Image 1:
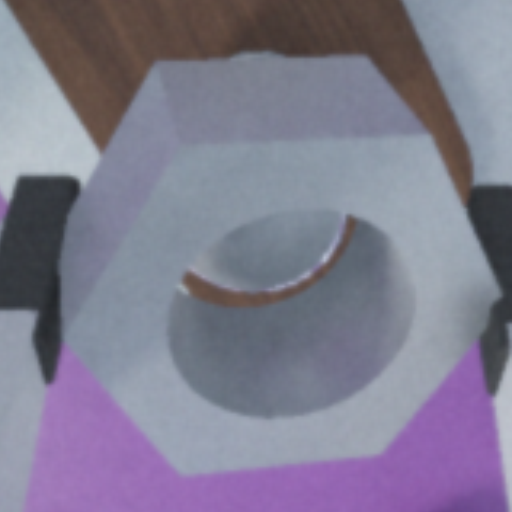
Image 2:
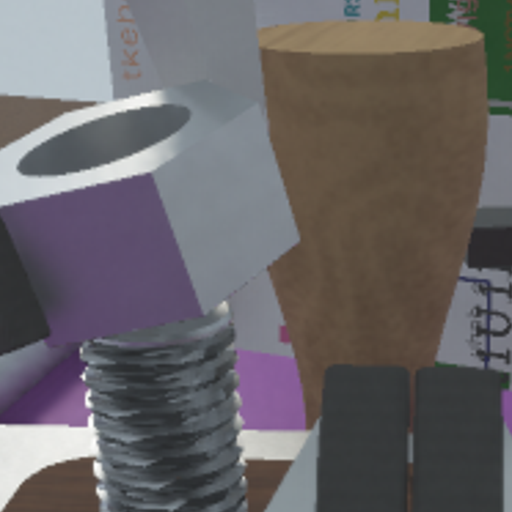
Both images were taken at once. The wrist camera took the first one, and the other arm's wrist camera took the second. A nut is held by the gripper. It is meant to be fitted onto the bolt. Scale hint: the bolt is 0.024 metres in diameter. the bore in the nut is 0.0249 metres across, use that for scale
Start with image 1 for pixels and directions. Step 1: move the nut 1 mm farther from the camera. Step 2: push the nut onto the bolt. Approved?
No. Tilt the nut's back end 13° left and 7° closer to the camera, pivoting on its leading end. Then make that move, and push it straight on.
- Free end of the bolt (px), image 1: (252, 209)
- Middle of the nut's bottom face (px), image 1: (254, 219)
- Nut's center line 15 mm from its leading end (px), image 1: (282, 290)
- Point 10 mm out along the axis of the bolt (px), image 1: (249, 241)
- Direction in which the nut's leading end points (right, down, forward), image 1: [-0.19, -0.55, 0.81]
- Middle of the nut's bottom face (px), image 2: (155, 273)
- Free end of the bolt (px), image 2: (155, 311)
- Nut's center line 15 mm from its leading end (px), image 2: (118, 176)
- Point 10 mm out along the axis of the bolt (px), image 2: (148, 245)
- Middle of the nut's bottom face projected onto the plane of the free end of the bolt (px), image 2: (159, 313)
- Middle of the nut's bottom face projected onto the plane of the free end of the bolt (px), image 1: (256, 200)
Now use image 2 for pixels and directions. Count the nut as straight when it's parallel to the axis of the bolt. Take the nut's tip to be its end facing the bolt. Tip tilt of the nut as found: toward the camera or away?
As found, the tip is tilted 4° away from the camera.
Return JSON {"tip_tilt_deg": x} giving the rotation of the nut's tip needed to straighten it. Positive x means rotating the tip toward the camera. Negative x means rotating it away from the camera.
{"tip_tilt_deg": 4}
